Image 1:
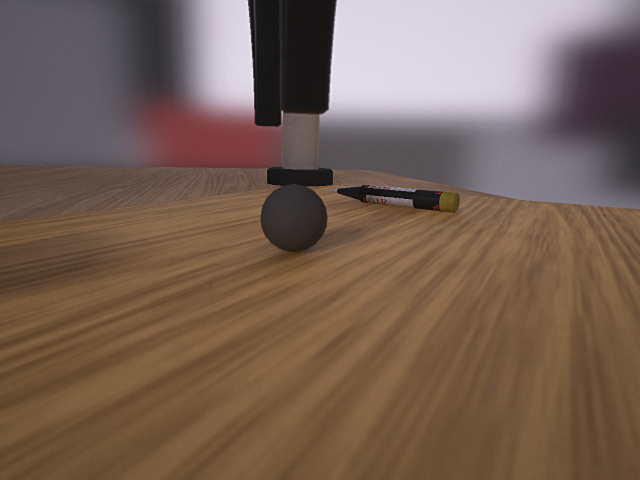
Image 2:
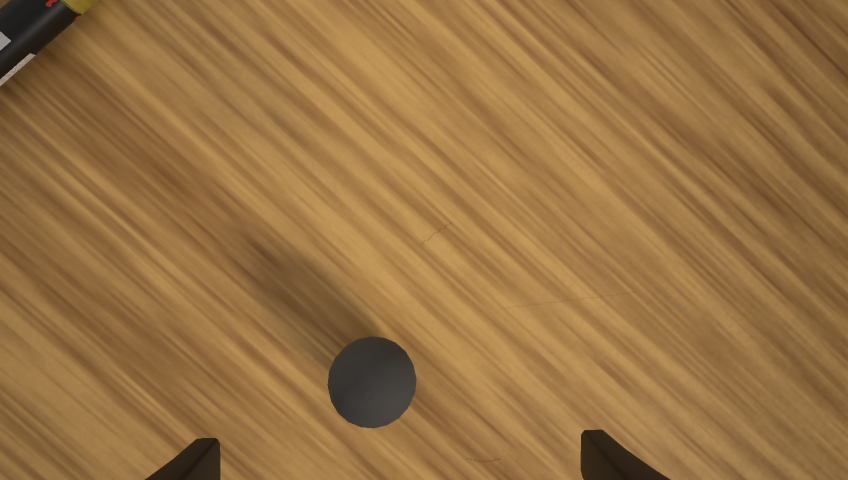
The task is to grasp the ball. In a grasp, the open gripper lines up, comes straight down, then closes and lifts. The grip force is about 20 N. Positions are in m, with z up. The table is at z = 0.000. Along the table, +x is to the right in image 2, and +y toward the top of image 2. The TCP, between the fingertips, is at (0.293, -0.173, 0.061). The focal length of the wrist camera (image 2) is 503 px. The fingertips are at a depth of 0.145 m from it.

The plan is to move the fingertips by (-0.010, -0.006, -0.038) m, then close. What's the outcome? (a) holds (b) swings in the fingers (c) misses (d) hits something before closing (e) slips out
e
